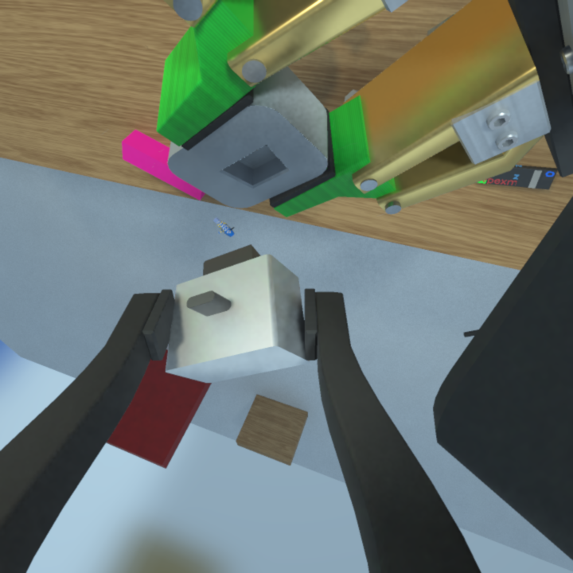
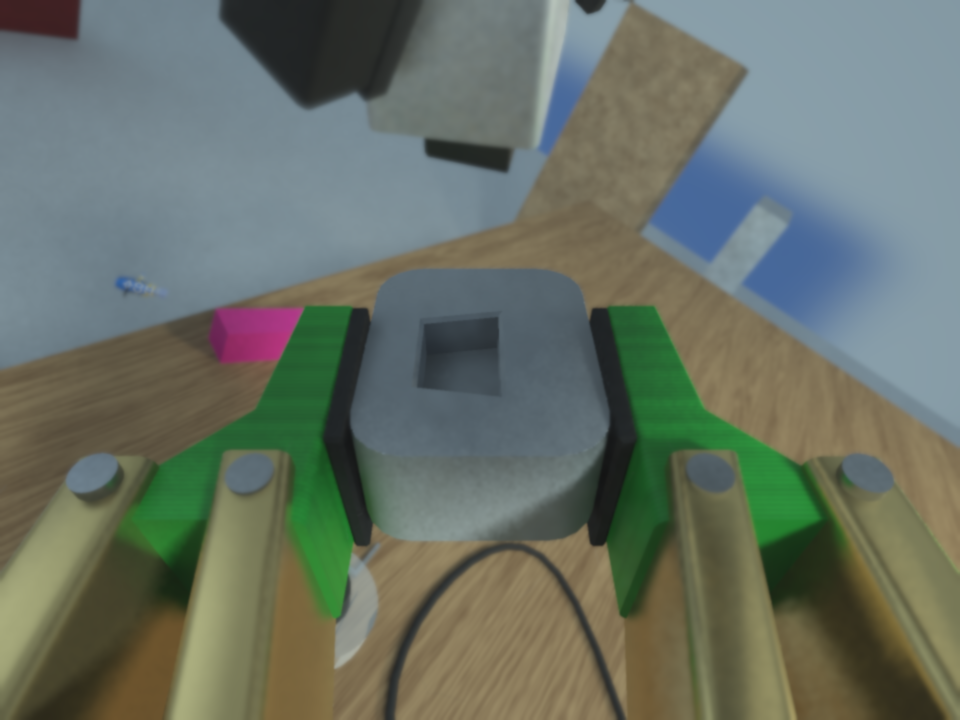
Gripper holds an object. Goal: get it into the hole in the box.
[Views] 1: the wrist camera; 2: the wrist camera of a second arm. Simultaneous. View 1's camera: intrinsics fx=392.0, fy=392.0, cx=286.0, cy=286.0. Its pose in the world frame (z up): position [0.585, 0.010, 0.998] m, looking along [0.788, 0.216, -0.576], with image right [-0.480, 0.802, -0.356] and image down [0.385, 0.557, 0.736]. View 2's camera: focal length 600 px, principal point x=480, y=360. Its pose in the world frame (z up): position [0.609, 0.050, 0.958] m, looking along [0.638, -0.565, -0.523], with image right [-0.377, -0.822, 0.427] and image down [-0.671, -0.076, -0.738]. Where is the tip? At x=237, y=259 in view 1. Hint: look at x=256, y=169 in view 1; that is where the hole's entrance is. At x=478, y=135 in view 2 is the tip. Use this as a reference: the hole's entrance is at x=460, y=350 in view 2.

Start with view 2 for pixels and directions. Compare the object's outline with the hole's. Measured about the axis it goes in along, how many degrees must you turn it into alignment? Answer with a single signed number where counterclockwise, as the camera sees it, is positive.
+10 degrees

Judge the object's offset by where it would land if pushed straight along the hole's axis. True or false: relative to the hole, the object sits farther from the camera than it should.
True

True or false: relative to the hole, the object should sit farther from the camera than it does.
False

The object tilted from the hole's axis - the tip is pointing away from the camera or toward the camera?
Away

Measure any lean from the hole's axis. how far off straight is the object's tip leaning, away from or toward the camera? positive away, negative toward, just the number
+7°

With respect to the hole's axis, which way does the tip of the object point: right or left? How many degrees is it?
Left, 1 degree

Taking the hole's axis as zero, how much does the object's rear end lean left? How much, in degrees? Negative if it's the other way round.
-1

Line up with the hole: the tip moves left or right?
Left

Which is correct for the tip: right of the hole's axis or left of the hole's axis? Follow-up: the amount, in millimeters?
Right, 2.4 mm
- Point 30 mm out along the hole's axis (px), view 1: x=250, y=273
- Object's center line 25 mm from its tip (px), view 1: x=237, y=361
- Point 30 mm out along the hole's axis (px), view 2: x=453, y=108
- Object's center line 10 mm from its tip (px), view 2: x=480, y=29
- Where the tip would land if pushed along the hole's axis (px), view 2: x=478, y=339
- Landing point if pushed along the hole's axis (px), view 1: x=244, y=168

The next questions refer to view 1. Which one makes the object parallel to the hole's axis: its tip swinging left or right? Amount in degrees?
Right, 4 degrees

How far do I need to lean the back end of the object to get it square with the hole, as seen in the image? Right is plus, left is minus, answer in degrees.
-4°

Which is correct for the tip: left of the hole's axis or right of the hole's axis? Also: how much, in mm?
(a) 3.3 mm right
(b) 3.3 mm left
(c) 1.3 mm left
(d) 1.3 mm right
b

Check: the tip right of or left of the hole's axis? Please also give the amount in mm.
Left, 3.3 mm
